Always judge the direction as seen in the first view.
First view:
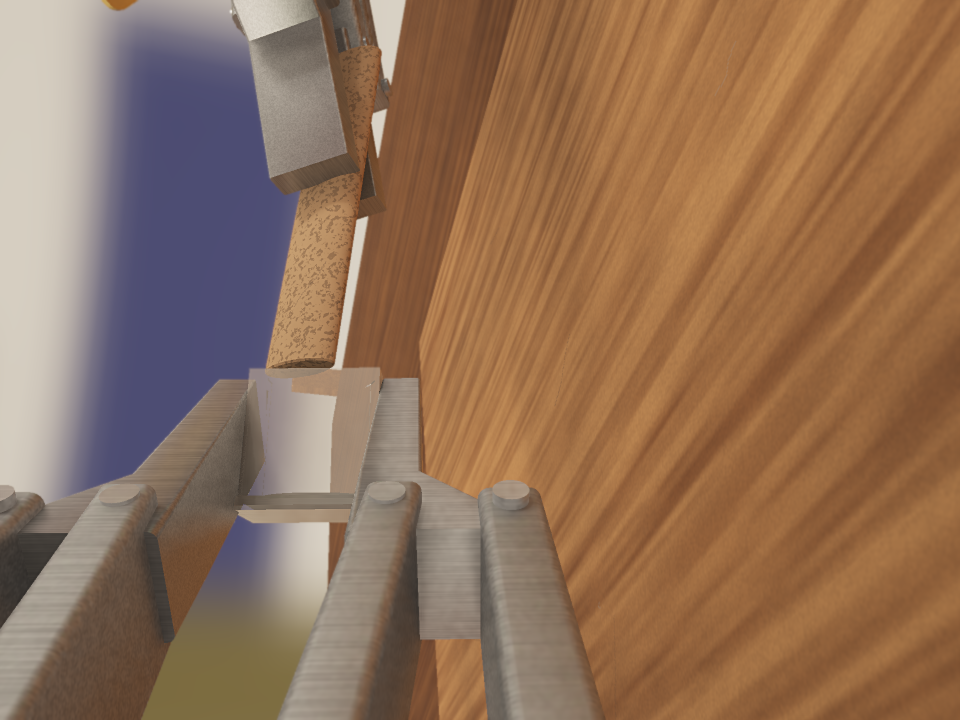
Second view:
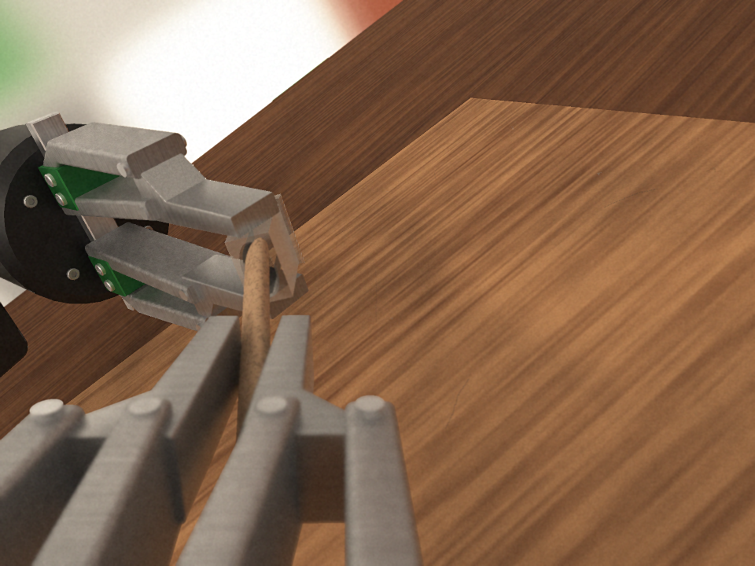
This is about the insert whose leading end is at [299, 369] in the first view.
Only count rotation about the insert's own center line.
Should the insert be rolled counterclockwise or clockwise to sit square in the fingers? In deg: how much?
15.5° clockwise

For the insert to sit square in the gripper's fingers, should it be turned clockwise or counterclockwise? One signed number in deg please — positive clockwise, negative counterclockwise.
+15.5
